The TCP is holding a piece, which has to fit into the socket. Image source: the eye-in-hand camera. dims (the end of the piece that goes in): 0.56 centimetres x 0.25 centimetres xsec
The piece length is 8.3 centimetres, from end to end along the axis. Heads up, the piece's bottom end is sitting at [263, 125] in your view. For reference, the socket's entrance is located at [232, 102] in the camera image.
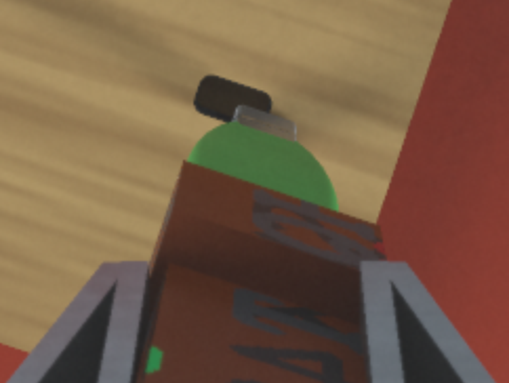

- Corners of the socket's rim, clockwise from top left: [204, 73], [272, 96], [261, 131], [192, 109]
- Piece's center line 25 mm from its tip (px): [260, 200]
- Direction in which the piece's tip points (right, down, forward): [0.00, -0.03, 1.00]

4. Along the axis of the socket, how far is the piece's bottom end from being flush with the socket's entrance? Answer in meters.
Hard to tell when looking along the axis: probably 0.0000 to 0.0130 m. A look from the side would settle it.

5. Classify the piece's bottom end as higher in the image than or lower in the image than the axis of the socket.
Lower

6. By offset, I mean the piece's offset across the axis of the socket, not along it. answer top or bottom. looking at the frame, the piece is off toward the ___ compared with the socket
bottom
